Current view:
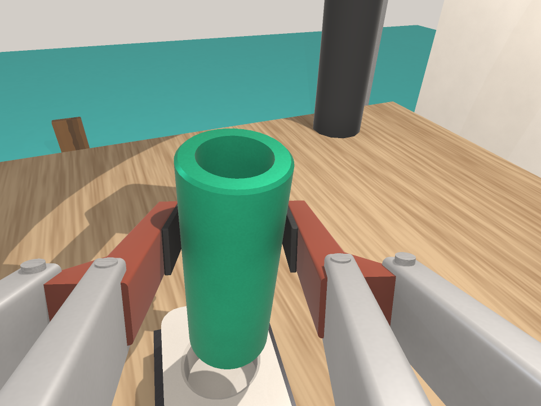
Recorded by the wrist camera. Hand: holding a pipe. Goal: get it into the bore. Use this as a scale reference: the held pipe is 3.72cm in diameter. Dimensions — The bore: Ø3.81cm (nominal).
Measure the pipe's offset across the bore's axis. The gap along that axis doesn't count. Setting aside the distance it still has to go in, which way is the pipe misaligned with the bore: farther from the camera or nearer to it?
Nearer
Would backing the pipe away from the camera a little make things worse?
No
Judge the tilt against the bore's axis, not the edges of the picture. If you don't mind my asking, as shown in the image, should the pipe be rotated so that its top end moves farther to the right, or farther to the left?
Its top end should move 3° farther to the left.
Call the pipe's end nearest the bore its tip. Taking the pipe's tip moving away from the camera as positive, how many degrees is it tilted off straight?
4°
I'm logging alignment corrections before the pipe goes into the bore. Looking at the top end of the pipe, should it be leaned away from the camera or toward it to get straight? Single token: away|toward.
away
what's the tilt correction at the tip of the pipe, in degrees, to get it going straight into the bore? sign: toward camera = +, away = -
+4°
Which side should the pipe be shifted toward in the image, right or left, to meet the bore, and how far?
Left, 5.0 mm
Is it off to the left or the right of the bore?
right
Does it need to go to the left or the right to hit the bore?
left
